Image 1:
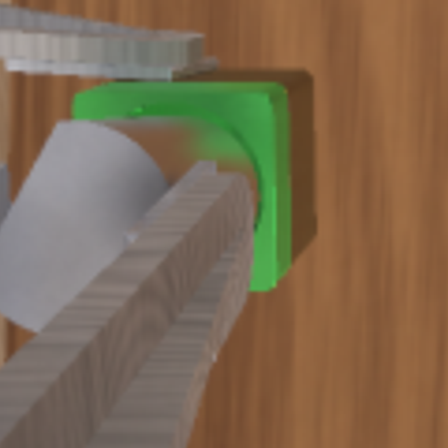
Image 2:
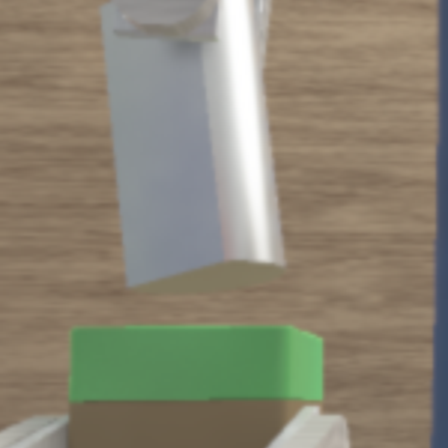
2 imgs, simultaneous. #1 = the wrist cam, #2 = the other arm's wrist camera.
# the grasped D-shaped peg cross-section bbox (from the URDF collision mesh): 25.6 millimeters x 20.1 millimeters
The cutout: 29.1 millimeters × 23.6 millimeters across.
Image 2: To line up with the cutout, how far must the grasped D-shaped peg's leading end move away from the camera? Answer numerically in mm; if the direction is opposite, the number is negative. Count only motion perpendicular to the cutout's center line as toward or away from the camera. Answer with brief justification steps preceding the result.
Image 2: leading end at (207, 278), cutout at (207, 333)
Image 1: leading end at (175, 197), cutout at (174, 192)
Let g be the gap along the axis, d the offset away from image 2's camera, and s the offset to the right in image 2
s ≈ -0.2 mm
In image 2 it looks 9.2 mm out along the axis: 1.0 g - 0.07 d = 9.2
In image 1 it looks 0.3 mm out along the axis: 0.35 g - 0.89 d + 0.3 s = 0.3
Solving: g = 9.4 mm, d = 3.3 mm
Final answer: -3.3
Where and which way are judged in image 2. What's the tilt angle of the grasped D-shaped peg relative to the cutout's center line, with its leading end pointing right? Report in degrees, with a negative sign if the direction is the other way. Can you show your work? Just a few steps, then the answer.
Leading end at (207, 278)
30 mm back along its center line: (188, 105)
If it were straight, that would be at (210, 101)
The difference has a component of 22.1 px left
At about 6.2 px/mm, that's 22.1 / 6.2 = 3.6 mm
Its tail end leans asin(3.6 / 30) = 7° that way, so its leading end points right
Final answer: 7
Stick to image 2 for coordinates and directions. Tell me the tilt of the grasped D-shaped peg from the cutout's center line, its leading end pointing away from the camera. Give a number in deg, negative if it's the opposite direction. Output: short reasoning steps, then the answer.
Leading end at (207, 278)
30 mm back along its center line: (188, 105)
If it were straight, that would be at (210, 101)
The difference has a component of 3.9 px farther from the camera
At about 1.58 px/mm, that's 3.9 / 1.58 = 2.5 mm
Its tail end leans asin(2.5 / 30) = 5° that way, so its leading end points closer to the camera
Final answer: -5
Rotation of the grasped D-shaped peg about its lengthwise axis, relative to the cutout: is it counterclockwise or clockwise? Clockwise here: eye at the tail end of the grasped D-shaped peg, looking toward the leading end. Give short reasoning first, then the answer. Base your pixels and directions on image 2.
Across its leading end, its midline runs from (150, 293) to (266, 262)
Matched to the cutout, that would run from (130, 289) to (283, 267)
So it's rolled about 28° clockwise
Final answer: Clockwise
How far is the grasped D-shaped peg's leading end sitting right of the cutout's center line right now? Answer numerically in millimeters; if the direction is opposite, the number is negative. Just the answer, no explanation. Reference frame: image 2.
-0.2
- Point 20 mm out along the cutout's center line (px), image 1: (132, 220)
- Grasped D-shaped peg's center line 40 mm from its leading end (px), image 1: (93, 221)
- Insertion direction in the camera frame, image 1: [0.05, -0.09, 0.99]
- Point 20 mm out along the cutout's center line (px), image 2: (209, 211)
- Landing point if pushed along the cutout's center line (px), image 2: (206, 334)
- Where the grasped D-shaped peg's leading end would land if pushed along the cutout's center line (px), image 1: (193, 185)
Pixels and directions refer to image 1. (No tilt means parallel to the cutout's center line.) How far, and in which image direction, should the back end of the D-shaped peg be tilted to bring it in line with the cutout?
3° to the left
